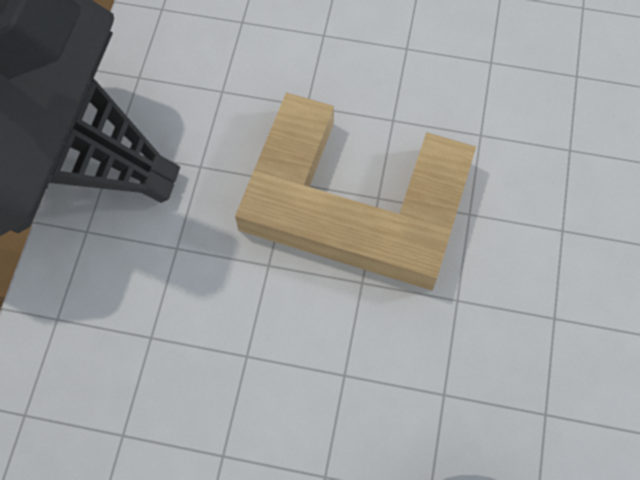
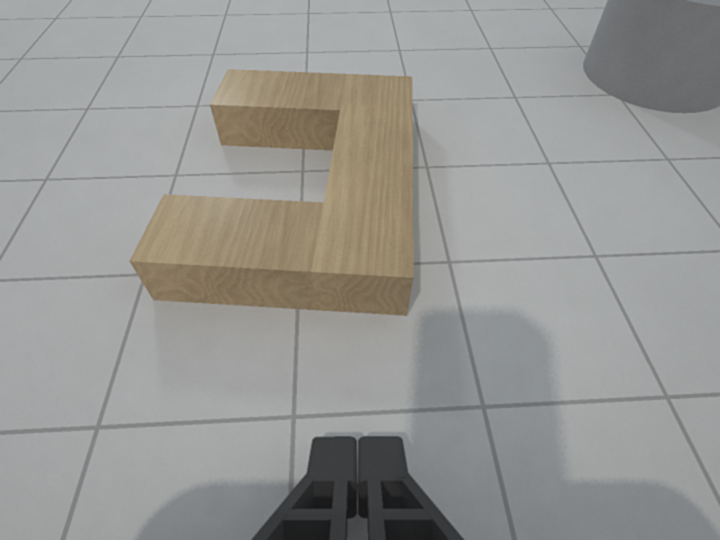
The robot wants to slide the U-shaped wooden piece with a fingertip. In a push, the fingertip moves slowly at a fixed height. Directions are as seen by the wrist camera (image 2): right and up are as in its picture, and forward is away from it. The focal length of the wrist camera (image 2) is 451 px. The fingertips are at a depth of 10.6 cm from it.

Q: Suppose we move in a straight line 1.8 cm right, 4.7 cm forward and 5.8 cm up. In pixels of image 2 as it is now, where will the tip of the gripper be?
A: (411, 227)

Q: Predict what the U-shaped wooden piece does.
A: It slides, and turns counterclockwise by about 15° (seen from above).

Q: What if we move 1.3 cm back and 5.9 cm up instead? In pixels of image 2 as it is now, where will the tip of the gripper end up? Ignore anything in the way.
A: (357, 191)

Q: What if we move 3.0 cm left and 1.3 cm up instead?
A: (228, 398)
